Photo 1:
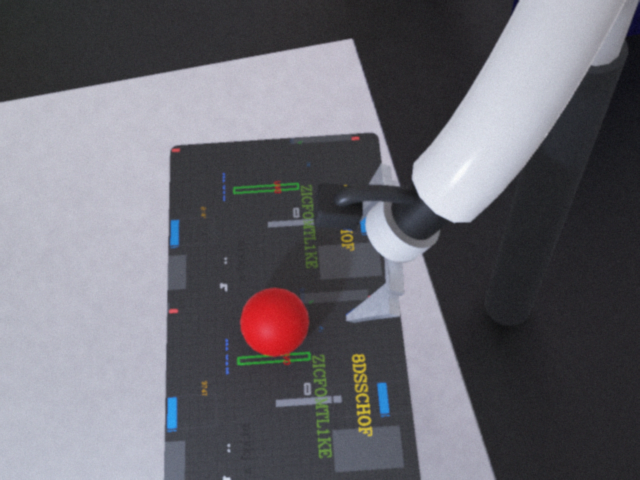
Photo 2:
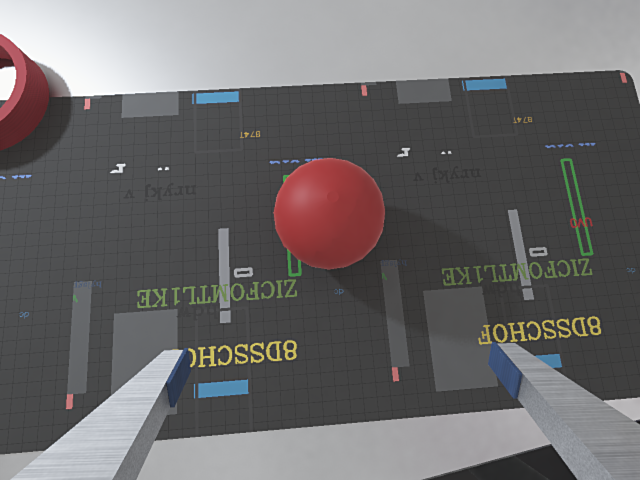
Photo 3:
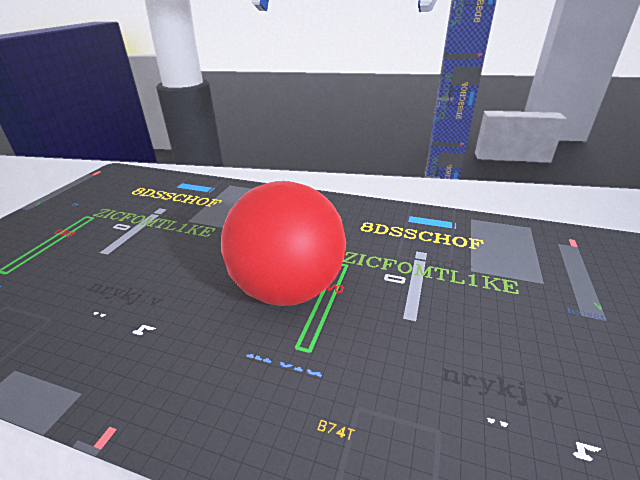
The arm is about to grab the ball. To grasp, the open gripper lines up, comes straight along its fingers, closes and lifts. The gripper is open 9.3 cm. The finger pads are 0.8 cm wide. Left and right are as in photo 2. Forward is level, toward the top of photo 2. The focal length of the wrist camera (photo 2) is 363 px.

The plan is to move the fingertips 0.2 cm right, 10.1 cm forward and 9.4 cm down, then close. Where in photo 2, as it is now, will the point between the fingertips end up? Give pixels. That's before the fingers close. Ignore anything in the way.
(329, 169)

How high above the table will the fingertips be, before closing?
5.6 cm

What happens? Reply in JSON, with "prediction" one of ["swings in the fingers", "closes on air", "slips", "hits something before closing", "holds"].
{"prediction": "slips"}
